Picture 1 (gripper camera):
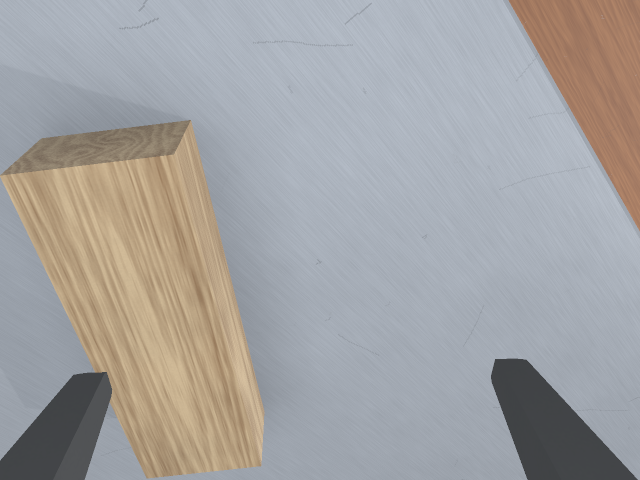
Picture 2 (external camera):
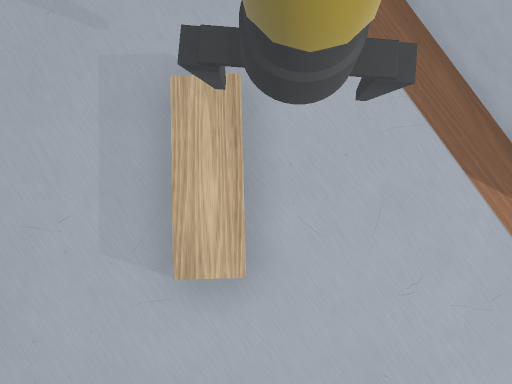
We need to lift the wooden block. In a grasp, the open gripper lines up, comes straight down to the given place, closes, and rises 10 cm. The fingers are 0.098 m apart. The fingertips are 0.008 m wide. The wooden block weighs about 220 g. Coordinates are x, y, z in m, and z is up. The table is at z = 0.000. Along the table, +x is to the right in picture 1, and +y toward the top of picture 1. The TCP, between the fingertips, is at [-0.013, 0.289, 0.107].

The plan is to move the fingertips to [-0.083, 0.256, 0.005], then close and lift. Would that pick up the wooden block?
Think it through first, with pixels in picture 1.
Open fingertips: [34, 264] and [254, 258]
Their height above the table: 0.005 m
Way in: clear.
The fingers overlap it by 0.030 m from their tips.
Width at the pads: 0.062 m
Once gripped, the pads press on it about 10° from head-on.
Weight: about 220 g
Center of mass: [165, 323], 0.026 m horizontally from the middle of where it's gripped
The pads can hold that.
Answer: Yes.

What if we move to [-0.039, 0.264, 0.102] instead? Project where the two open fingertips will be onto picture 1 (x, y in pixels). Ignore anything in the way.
[40, 430] and [382, 417]

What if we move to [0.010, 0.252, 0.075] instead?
[228, 382] and [508, 372]

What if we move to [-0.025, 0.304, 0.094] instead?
[65, 302] and [441, 291]

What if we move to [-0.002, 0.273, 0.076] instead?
[185, 340] and [487, 330]

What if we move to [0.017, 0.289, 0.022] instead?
[251, 212] and [496, 207]
